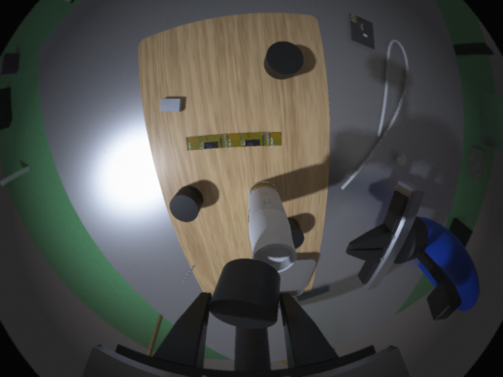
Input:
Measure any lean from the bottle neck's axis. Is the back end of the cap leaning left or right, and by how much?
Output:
Left, 10.7°

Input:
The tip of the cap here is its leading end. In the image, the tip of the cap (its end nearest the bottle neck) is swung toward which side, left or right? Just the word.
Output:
right

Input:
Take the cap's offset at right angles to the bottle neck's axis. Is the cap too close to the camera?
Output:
Yes.

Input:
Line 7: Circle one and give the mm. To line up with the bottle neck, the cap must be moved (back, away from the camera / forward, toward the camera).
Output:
Back, away from the camera, 7 mm

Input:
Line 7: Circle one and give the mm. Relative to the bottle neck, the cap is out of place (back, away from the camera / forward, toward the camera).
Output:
Forward, toward the camera, 7 mm

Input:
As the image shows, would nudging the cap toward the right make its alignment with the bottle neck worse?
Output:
No

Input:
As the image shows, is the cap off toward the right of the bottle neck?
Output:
No

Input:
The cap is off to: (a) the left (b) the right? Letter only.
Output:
a
